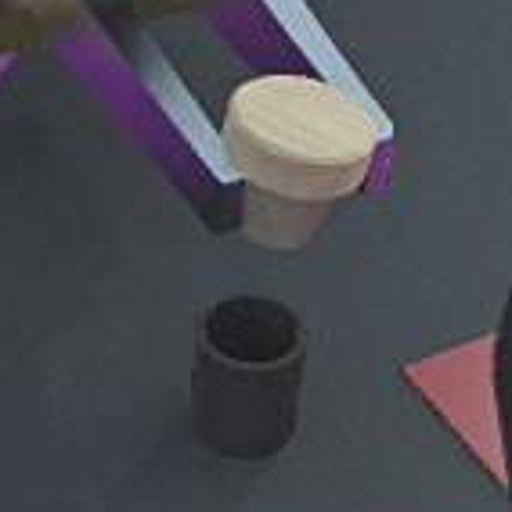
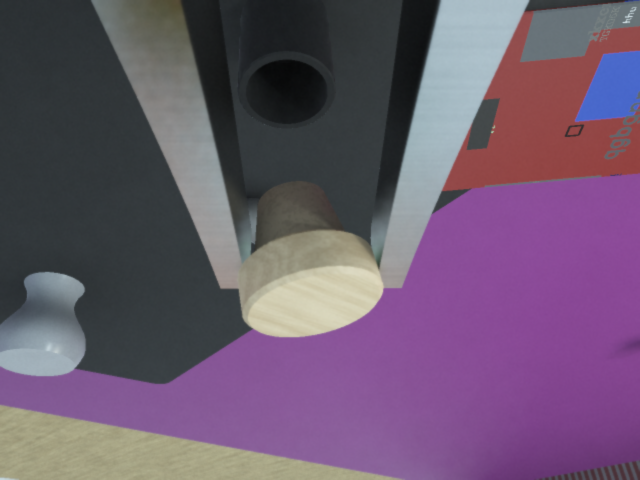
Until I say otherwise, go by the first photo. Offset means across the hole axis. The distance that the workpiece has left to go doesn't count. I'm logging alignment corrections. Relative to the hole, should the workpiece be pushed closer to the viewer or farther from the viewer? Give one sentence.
It should be pushed farther from the viewer.
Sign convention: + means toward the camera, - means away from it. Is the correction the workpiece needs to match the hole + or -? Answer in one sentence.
The correction is -.
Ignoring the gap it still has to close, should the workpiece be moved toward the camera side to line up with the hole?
No
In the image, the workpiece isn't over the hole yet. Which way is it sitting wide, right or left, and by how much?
Right, 2 mm
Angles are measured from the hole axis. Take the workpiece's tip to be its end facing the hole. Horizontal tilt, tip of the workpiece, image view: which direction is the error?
Left
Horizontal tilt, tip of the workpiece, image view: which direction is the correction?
Right
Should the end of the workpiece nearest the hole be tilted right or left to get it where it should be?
right
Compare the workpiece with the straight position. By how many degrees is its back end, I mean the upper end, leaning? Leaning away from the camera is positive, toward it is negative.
+3°
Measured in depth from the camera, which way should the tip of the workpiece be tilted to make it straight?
Away from the camera
